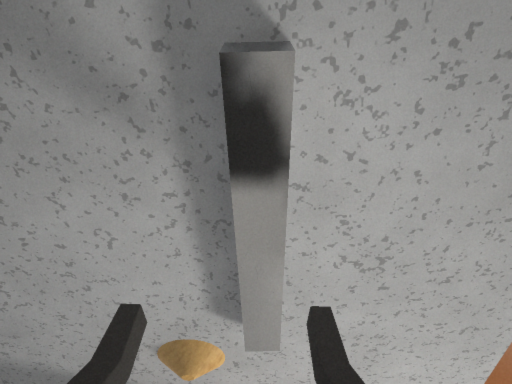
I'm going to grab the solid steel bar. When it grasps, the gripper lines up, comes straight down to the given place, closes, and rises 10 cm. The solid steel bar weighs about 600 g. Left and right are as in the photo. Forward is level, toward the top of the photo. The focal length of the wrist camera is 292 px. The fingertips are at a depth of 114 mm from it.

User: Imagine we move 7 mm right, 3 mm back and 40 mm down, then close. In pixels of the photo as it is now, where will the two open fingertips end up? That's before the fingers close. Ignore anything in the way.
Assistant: (184, 244) and (310, 245)

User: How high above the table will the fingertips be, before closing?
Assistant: 10 mm

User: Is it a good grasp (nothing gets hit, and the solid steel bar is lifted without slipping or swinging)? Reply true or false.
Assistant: true
